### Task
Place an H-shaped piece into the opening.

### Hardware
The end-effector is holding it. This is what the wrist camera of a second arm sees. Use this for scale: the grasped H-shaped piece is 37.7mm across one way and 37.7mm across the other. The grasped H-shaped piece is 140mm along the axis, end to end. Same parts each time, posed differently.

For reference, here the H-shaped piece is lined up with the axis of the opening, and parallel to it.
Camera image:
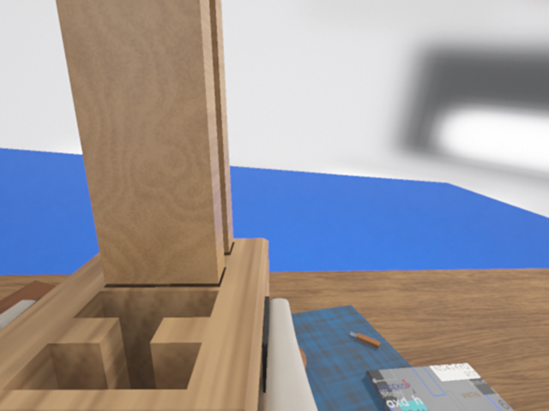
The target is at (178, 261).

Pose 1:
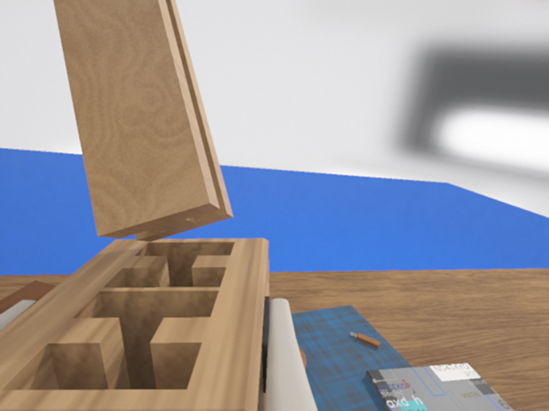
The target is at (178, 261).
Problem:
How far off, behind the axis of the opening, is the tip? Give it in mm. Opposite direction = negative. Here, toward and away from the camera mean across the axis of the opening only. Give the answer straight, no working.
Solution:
+0.1
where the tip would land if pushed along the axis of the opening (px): (179, 261)

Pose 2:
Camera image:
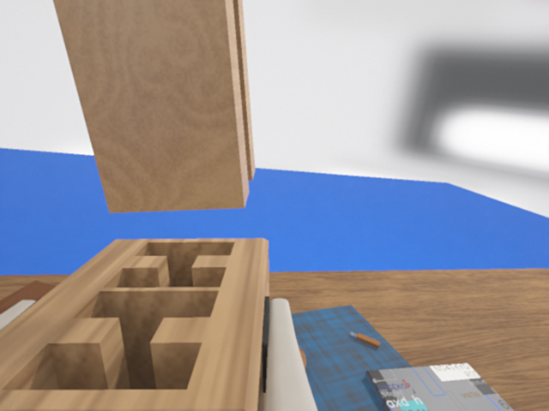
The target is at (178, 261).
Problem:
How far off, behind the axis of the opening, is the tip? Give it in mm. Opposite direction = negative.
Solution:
-13.4
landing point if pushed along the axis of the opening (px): (200, 274)

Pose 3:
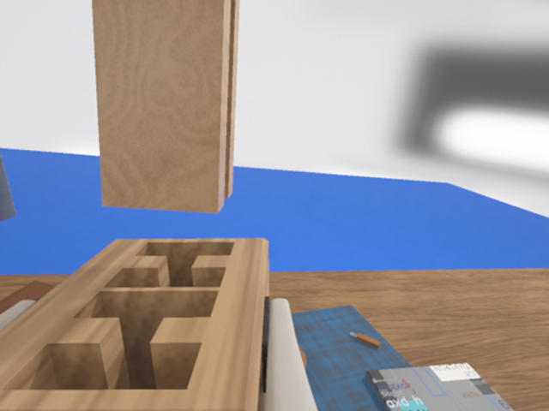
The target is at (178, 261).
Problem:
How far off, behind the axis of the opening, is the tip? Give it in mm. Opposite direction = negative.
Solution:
+5.2
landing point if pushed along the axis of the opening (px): (182, 255)

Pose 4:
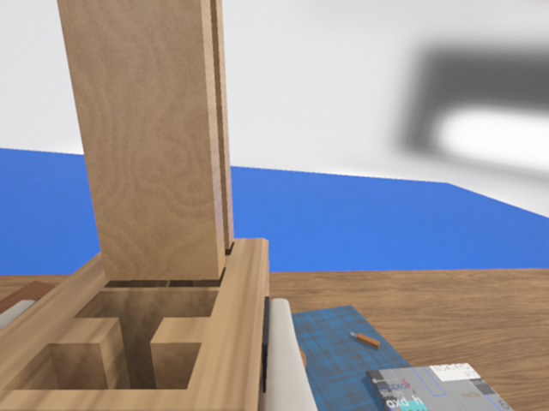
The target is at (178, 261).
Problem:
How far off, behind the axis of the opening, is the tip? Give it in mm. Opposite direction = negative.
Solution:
+0.3
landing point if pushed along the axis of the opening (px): (179, 260)

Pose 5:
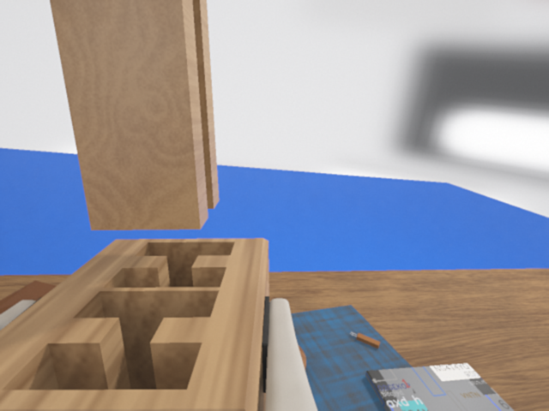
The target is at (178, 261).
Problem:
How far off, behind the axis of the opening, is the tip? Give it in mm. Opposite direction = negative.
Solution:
+10.5
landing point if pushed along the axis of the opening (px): (168, 252)

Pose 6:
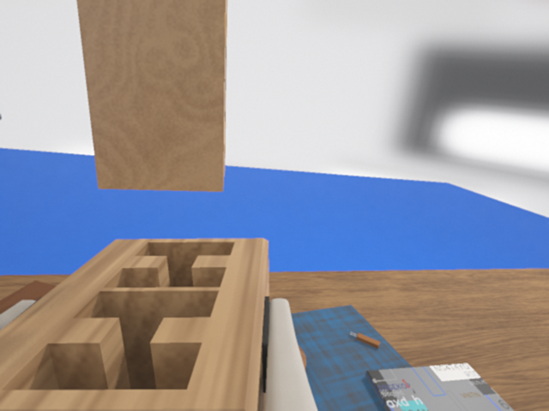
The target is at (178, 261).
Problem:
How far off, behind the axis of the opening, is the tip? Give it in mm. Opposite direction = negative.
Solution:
+2.6
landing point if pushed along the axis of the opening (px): (180, 258)
